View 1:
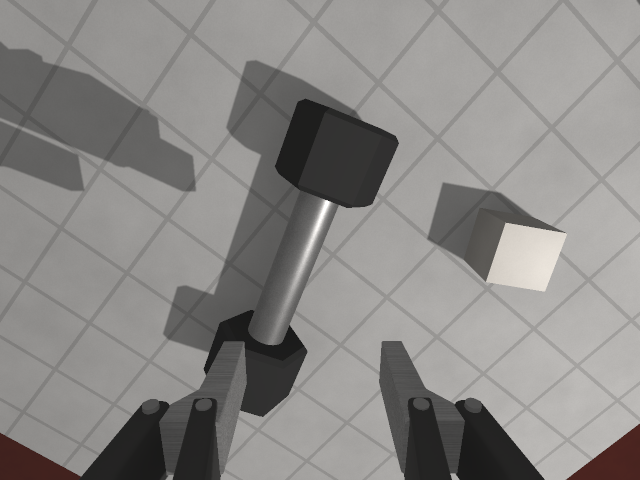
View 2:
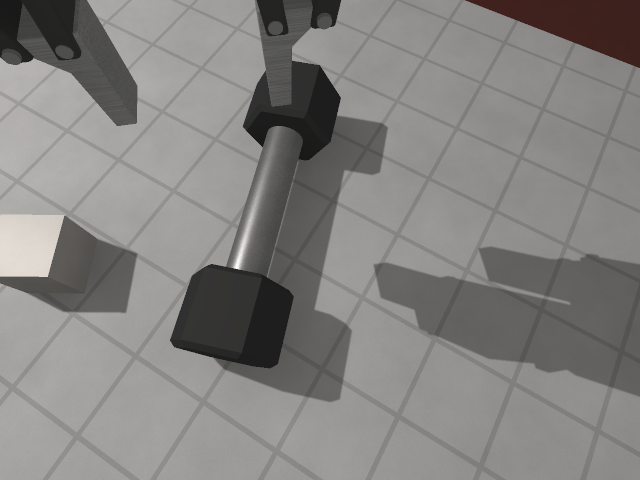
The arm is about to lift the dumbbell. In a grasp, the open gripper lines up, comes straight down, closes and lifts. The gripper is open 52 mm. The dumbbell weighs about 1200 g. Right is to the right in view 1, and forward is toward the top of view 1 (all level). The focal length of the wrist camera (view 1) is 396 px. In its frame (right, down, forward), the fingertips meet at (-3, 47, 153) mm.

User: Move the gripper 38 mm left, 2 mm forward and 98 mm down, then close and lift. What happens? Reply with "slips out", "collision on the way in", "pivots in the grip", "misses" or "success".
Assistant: collision on the way in

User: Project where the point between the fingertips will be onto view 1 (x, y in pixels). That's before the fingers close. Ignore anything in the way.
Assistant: (252, 264)

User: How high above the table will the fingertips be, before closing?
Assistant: 22 mm

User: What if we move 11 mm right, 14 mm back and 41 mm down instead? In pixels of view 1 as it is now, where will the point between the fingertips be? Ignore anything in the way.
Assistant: (335, 337)

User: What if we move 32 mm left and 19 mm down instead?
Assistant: (239, 337)
